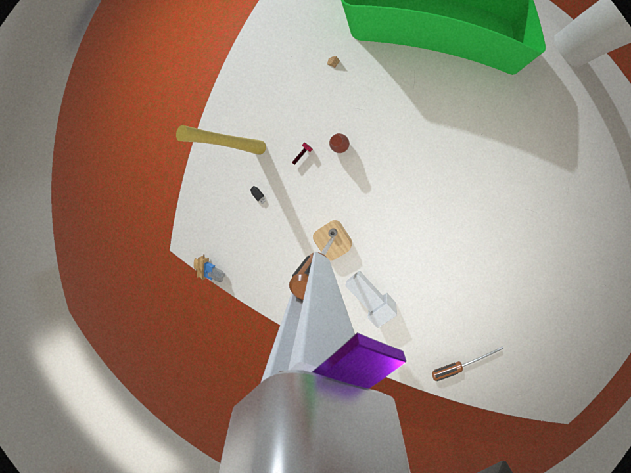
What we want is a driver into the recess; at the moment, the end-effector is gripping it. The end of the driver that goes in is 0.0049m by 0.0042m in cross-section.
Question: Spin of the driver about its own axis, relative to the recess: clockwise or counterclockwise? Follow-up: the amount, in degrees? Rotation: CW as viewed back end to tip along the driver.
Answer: Can't tell exactly from this view: somewhere between 51° clockwise and 9° counterclockwise. I'd look again from closer, or from another side.

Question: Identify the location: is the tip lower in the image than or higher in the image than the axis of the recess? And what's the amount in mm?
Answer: lower, 3 mm

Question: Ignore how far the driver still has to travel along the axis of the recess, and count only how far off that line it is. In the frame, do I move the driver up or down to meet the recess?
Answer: up

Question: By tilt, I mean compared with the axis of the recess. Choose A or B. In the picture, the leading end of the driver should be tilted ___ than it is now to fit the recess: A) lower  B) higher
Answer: A

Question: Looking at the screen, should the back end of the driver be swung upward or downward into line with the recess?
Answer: upward

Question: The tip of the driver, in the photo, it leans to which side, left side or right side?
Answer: left
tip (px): [333, 237]
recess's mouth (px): [332, 233]
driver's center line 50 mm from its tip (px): [324, 252]
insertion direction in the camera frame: [0.27, -0.23, 0.94]
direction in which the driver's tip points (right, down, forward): [0.24, -0.27, 0.93]

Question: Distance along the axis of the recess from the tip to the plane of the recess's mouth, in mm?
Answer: Hard to tell at this size: about 0 to 19 mm. A closer look would help.
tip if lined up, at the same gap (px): [330, 235]
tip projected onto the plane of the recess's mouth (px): [334, 235]
